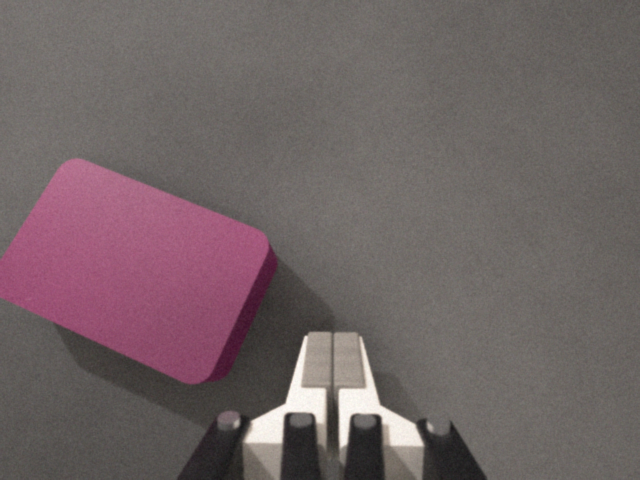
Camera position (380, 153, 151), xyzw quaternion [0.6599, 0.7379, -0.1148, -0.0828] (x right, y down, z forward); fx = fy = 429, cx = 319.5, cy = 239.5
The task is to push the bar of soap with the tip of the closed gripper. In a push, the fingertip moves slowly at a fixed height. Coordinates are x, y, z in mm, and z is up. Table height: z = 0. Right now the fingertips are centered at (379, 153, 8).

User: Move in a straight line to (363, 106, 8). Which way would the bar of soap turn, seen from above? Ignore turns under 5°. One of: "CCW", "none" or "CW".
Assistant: none

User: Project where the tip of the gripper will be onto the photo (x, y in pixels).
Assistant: (199, 297)

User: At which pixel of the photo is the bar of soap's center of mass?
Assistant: (145, 270)

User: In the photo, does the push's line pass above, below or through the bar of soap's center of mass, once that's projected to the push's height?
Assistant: Through it
